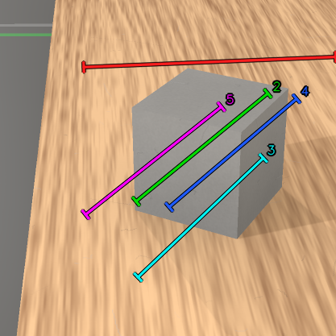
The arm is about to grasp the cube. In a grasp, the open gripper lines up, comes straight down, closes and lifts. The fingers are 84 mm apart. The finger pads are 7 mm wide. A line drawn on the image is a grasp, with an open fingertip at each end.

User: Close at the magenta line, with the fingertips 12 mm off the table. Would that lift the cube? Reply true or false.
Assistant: true
